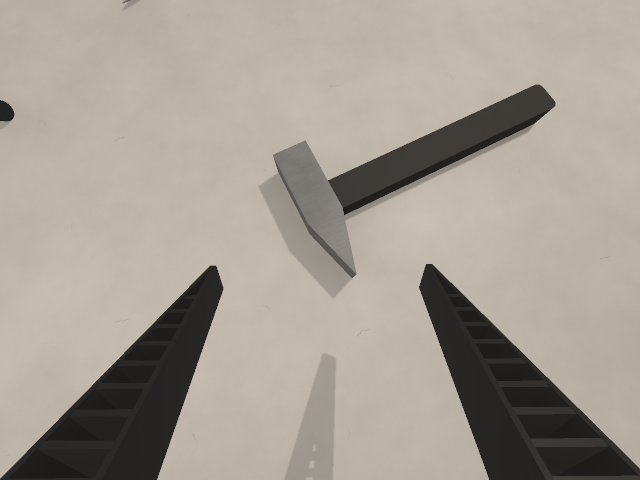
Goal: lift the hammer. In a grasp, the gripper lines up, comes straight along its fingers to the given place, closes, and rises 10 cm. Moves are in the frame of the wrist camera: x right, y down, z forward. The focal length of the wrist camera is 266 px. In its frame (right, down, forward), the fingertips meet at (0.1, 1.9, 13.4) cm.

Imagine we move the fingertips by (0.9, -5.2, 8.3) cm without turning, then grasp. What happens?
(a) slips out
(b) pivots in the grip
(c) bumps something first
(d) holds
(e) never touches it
b

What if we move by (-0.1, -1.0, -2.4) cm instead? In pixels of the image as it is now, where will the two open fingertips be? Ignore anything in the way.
(194, 260) and (441, 259)

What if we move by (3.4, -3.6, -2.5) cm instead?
(279, 199) and (527, 197)

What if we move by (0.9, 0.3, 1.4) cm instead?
(245, 278) and (427, 277)

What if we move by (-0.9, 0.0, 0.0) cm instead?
(201, 277) and (404, 276)
